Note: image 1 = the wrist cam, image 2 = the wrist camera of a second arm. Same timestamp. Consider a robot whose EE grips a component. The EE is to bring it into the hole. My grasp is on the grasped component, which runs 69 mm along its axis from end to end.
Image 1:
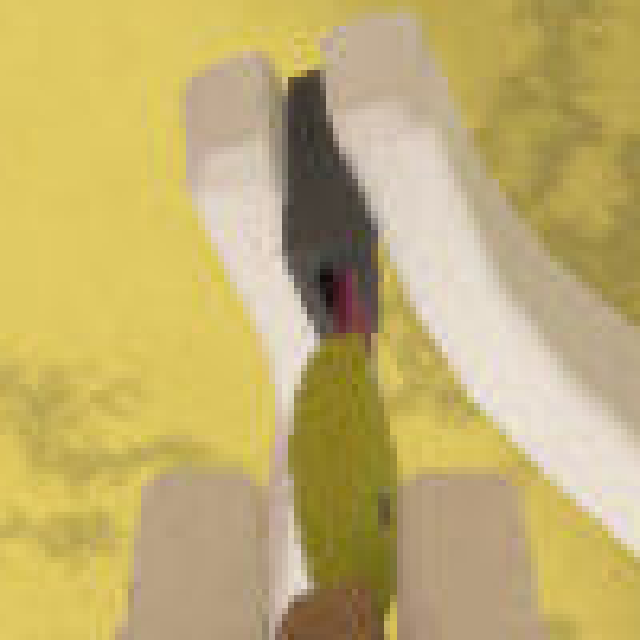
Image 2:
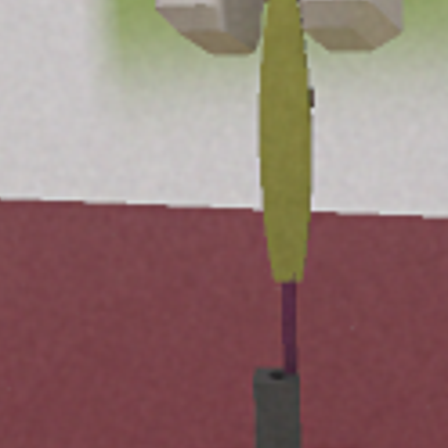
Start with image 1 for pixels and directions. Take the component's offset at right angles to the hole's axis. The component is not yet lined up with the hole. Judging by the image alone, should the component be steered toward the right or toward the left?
Toward the left

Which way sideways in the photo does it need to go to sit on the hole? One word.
left

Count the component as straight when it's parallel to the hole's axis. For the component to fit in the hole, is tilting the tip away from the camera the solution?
No
